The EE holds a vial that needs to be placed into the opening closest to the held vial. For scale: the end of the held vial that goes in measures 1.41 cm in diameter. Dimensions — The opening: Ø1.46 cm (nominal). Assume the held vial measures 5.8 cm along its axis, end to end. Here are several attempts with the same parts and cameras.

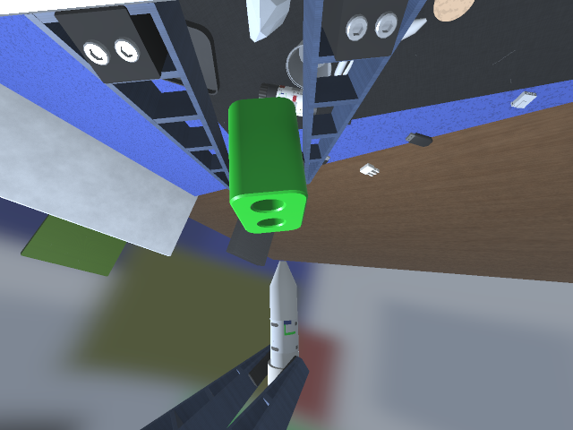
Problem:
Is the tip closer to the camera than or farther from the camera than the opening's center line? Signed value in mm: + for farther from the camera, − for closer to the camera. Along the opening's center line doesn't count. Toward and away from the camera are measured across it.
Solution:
2.7

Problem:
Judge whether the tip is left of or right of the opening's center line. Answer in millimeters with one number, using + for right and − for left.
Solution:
4.3

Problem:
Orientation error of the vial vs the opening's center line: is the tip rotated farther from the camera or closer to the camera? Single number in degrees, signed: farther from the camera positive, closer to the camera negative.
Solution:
-7

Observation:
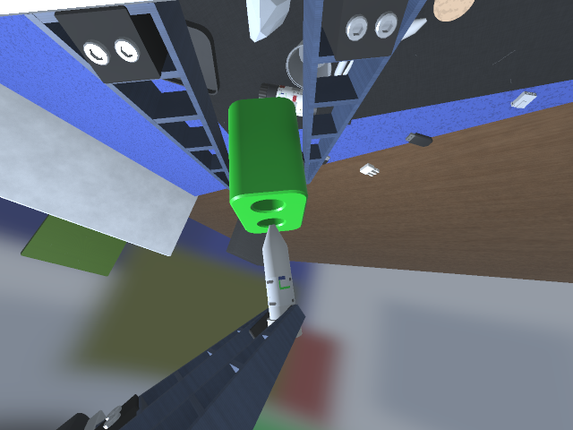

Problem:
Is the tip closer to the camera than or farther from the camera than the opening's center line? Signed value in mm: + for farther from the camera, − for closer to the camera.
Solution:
2.9

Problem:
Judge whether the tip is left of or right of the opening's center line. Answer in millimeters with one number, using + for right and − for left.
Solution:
0.2

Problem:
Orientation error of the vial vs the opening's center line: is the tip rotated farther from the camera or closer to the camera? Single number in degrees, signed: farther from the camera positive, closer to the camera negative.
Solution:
-6

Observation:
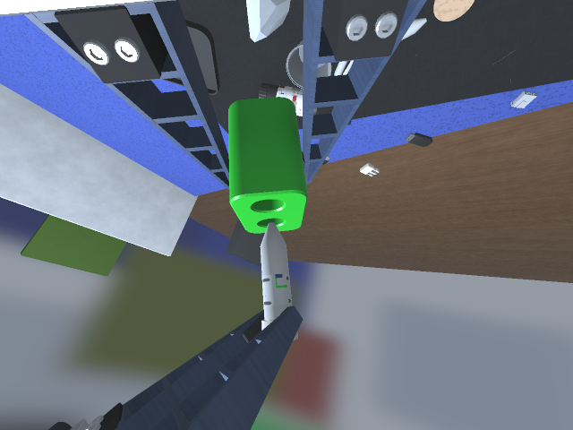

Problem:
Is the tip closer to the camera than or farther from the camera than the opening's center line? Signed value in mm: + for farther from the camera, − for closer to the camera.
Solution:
-0.1

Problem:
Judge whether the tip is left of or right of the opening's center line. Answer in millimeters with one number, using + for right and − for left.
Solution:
0.0

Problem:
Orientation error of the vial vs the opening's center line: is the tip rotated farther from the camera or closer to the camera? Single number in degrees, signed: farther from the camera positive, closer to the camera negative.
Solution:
0

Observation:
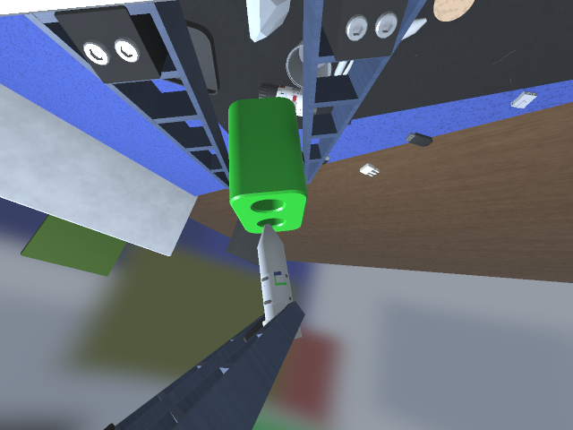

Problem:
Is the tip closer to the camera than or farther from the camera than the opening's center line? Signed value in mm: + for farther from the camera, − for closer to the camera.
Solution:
1.8

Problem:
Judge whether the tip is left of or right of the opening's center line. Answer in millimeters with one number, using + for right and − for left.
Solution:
-2.4

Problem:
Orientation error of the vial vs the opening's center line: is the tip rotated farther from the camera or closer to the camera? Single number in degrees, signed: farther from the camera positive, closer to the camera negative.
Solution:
7

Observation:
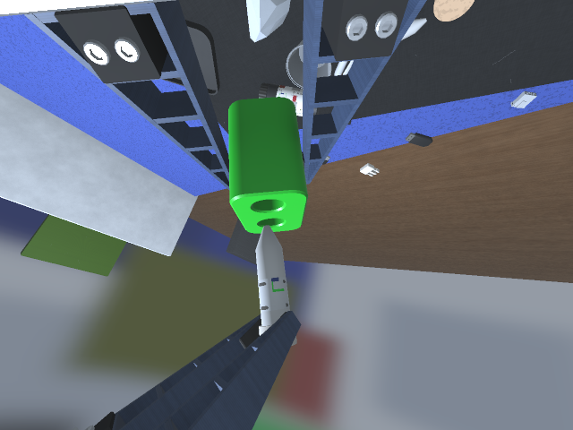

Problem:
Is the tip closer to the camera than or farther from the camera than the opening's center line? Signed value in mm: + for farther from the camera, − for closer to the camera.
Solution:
-1.4

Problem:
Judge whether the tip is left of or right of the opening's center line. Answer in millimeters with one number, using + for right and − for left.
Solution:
-2.9

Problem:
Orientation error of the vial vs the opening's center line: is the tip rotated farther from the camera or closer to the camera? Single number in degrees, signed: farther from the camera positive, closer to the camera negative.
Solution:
1

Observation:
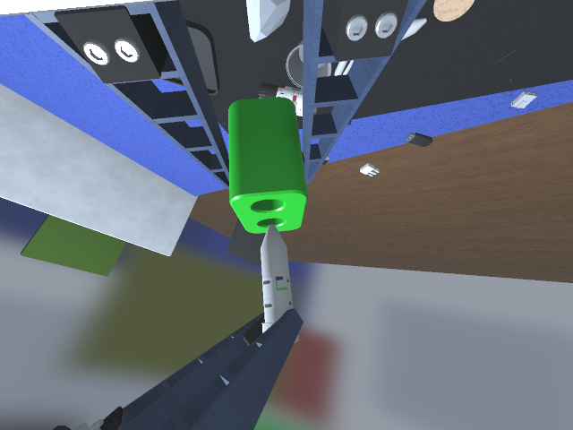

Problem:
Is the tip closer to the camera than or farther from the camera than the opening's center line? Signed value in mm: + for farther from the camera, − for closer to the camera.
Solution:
0.0

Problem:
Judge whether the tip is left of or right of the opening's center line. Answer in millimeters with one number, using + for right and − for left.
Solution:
0.0

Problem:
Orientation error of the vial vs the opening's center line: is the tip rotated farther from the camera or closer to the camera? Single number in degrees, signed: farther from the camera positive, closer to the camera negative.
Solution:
0
